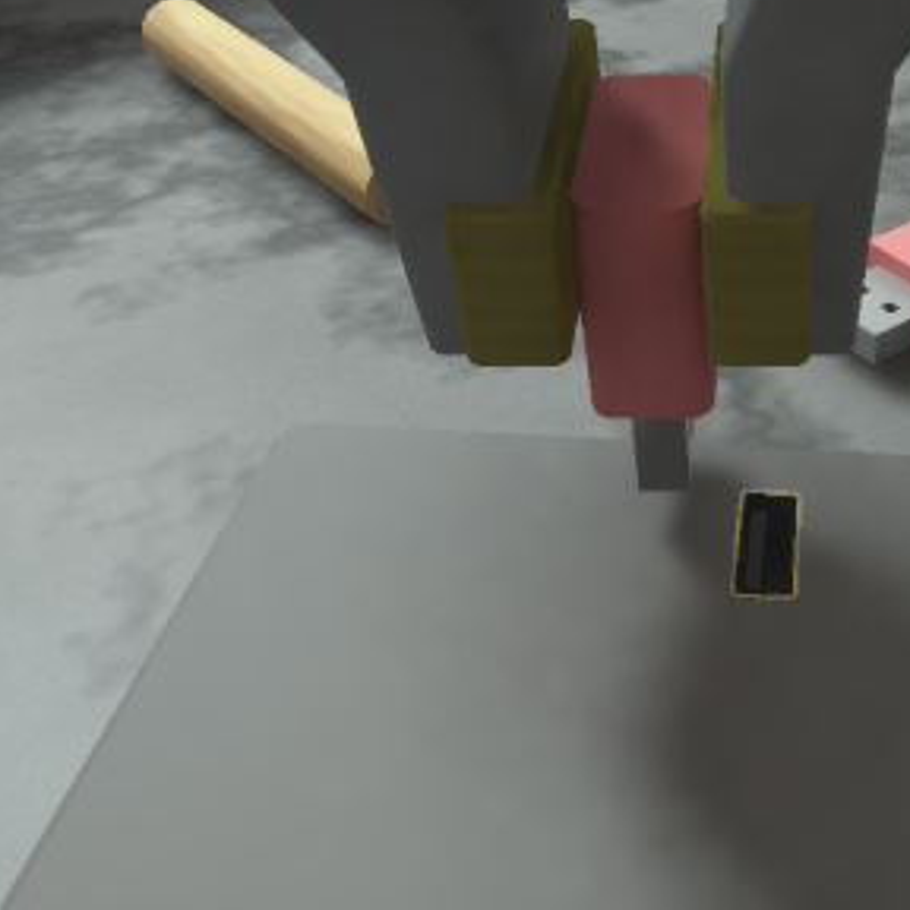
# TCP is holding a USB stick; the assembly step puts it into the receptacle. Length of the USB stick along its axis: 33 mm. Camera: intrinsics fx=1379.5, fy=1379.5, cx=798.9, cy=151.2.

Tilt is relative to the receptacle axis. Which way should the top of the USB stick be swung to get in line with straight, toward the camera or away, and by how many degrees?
Away from the camera, 9°
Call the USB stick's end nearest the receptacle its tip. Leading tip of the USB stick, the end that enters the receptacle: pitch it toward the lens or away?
Toward the lens
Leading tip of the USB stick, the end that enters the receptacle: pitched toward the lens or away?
Away
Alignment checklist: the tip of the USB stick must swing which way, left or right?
left
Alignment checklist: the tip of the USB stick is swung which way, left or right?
right
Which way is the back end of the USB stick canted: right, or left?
It's canted left.
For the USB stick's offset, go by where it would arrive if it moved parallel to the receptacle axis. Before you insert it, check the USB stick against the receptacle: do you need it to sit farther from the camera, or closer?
Closer
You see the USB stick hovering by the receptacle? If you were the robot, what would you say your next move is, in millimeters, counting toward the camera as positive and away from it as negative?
+8.2 mm
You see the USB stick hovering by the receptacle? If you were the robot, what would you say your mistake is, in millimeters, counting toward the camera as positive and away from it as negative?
-8.2 mm
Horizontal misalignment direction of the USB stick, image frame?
left
